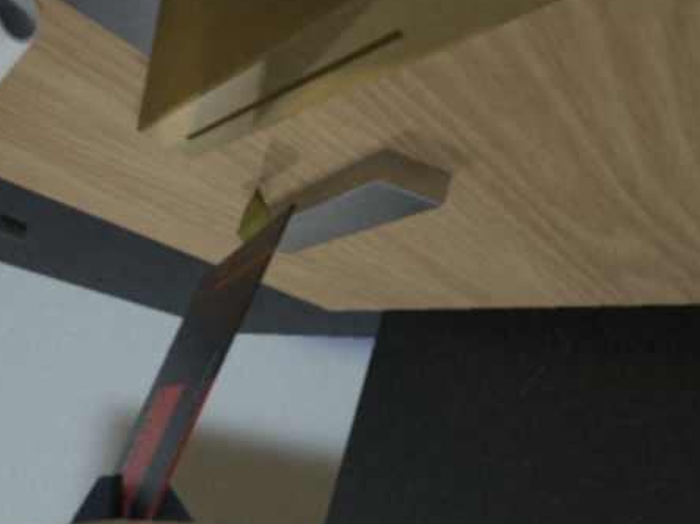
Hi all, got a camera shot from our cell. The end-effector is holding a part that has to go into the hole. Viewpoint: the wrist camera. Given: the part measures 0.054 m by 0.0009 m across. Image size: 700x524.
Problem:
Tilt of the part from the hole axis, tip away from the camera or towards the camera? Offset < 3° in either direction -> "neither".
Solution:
away
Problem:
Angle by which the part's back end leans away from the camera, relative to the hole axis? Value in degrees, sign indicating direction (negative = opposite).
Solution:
-11
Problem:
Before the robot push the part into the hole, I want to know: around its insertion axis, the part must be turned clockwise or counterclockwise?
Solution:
Clockwise
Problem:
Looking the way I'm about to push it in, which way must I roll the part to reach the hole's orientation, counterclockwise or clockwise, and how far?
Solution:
Clockwise, 23°.
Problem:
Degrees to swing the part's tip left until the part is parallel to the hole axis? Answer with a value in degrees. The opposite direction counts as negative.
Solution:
12
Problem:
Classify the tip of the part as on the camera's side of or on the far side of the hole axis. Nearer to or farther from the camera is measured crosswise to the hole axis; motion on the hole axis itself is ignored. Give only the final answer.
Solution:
far side
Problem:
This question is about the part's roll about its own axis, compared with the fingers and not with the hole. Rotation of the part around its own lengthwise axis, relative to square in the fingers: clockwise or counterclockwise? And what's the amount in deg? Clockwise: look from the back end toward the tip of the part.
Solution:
clockwise, 14°
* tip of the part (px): (239, 248)
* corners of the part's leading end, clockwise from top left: (203, 275), (289, 204), (293, 207), (205, 277)
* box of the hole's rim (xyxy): [184, 29, 403, 140]
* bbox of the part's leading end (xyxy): [203, 204, 293, 277]
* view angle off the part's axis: 64°
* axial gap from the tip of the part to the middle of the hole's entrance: 24.5 mm
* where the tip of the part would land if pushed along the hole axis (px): (262, 146)
